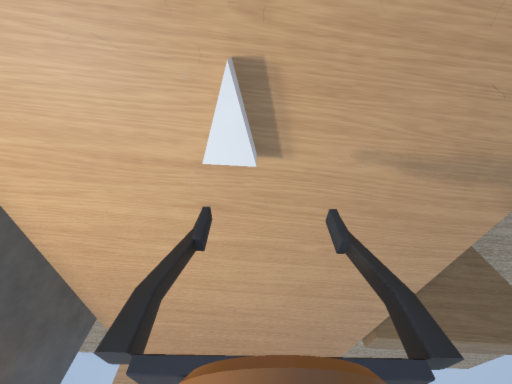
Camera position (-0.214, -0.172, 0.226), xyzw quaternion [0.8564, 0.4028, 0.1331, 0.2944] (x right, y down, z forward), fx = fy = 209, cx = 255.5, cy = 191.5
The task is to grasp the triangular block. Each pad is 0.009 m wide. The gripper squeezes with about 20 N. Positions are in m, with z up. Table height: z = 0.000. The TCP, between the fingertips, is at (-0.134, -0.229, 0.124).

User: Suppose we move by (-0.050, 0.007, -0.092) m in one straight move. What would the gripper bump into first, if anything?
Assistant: Nothing

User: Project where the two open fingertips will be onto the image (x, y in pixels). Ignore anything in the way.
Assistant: (194, 107) and (280, 109)
